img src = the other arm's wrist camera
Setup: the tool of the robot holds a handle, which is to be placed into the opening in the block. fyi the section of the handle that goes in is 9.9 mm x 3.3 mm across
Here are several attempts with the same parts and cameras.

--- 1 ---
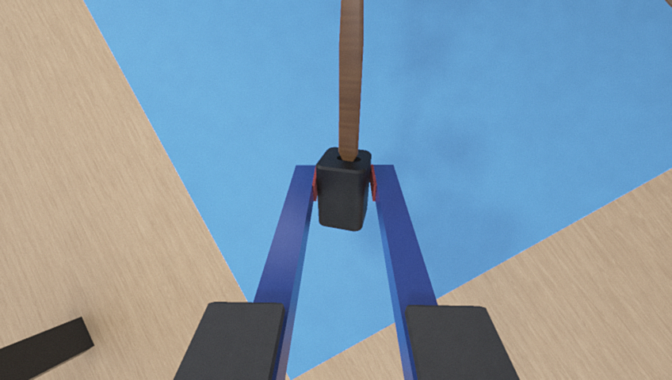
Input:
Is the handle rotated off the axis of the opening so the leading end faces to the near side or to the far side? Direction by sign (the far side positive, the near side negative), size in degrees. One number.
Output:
0.0
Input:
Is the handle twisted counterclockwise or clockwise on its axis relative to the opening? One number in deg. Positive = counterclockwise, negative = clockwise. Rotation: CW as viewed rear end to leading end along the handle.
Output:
-3.5
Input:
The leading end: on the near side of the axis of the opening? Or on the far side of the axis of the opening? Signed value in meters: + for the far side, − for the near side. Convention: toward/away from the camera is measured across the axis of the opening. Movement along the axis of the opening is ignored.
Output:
-0.0021
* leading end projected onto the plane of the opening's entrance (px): (348, 160)
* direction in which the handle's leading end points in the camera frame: [0.00, 0.84, 0.54]
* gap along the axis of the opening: 0.0002 m

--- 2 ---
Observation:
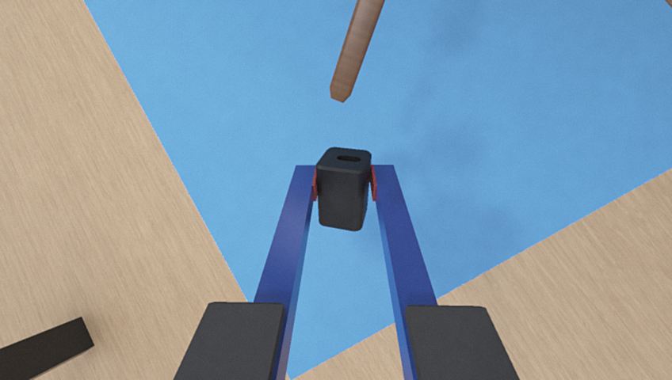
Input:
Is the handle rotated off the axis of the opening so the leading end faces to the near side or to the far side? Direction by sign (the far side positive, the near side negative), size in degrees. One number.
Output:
-5.4
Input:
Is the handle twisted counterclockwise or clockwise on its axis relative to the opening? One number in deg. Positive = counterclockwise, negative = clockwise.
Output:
4.1
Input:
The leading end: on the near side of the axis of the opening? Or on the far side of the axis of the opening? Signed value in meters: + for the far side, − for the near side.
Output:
-0.0023
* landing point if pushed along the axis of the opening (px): (336, 160)
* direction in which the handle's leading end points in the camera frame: [-0.34, 0.83, 0.44]
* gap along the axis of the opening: 0.0290 m

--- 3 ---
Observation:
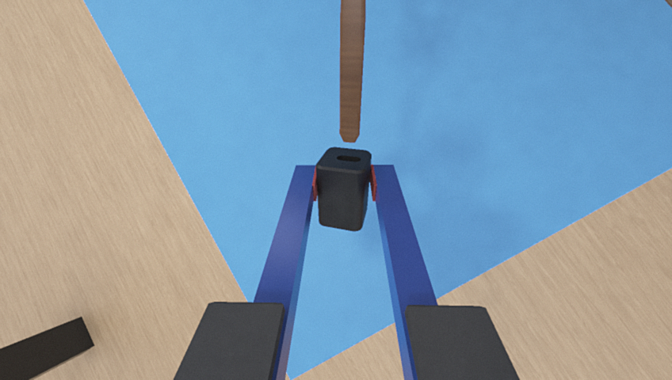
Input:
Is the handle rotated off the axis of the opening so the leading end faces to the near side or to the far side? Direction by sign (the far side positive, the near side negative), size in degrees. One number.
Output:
0.0
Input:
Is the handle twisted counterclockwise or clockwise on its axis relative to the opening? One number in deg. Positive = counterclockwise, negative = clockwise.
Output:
0.0
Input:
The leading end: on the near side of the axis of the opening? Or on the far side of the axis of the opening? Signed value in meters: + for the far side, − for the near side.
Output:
0.0000
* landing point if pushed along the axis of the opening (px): (348, 158)
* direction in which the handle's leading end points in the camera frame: [0.00, 0.84, 0.54]
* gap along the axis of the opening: 0.0090 m

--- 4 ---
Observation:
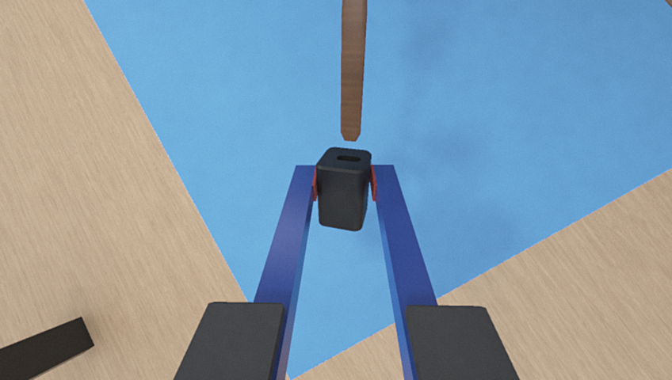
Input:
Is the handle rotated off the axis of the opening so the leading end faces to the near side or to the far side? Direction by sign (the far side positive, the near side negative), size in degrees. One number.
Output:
-0.3
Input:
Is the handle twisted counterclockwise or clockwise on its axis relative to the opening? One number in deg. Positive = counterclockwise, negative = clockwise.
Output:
0.0
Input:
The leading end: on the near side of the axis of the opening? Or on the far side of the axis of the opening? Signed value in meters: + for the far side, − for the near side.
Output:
0.0003
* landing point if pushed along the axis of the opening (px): (349, 158)
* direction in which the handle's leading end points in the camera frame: [0.00, 0.84, 0.54]
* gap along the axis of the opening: 0.0095 m

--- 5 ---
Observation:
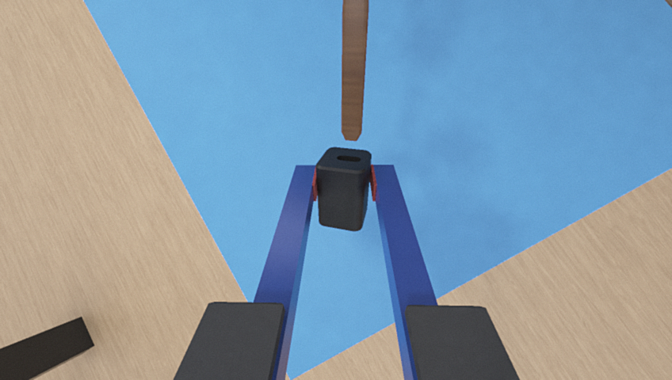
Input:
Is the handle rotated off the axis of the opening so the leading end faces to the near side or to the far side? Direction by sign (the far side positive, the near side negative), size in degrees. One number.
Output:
0.0
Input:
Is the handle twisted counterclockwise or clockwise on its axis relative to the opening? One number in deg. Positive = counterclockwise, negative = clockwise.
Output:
1.5
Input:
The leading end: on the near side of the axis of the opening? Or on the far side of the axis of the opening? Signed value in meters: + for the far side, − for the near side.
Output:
-0.0014
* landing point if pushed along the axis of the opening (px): (350, 159)
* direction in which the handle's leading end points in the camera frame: [0.00, 0.84, 0.54]
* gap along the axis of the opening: 0.0105 m

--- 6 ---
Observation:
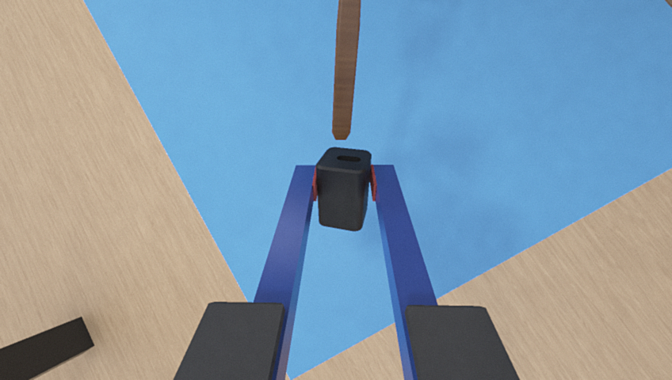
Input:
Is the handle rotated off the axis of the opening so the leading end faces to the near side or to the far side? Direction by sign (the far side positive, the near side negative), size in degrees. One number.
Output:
0.9
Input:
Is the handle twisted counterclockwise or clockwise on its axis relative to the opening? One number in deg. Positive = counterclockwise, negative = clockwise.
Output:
22.1
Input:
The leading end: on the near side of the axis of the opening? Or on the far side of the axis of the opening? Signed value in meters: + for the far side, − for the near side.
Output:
0.0097
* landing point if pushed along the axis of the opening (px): (340, 150)
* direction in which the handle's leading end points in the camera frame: [-0.05, 0.83, 0.56]
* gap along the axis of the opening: 0.0064 m

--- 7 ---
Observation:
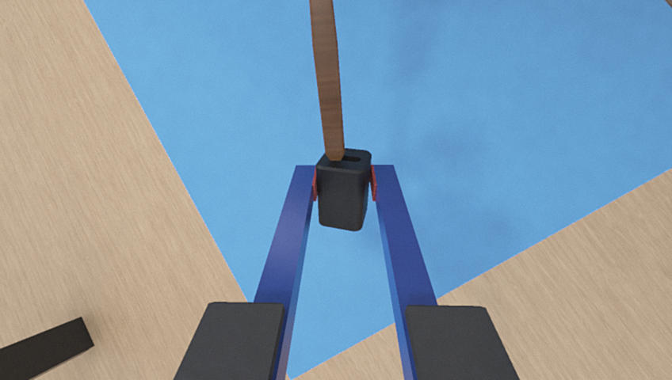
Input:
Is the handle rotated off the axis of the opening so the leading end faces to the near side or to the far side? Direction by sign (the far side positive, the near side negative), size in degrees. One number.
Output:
2.3
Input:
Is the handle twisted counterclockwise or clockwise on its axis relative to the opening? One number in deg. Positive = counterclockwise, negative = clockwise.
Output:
9.3
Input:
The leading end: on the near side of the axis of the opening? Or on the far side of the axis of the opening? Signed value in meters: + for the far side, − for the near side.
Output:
-0.0023
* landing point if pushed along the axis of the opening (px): (335, 160)
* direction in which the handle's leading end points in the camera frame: [0.08, 0.82, 0.57]
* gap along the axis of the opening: 0.0004 m

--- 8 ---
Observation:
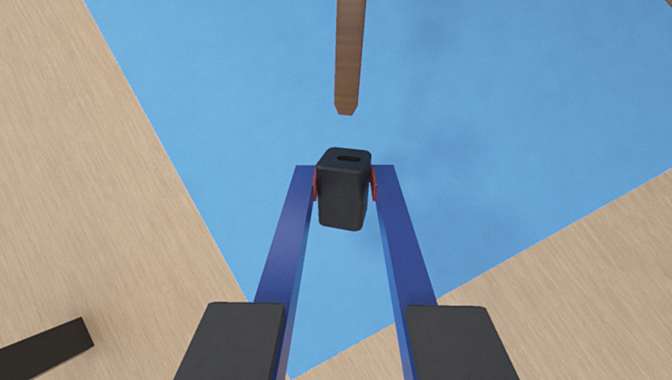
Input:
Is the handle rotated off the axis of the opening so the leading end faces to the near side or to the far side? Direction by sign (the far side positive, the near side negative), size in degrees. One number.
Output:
0.4
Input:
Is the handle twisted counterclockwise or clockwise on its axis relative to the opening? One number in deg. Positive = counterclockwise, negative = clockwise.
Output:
1.9
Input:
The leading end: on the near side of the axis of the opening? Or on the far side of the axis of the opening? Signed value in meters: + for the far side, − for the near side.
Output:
-0.0115
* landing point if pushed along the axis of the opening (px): (344, 169)
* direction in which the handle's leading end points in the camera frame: [-0.03, 0.84, 0.55]
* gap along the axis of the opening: 0.0254 m
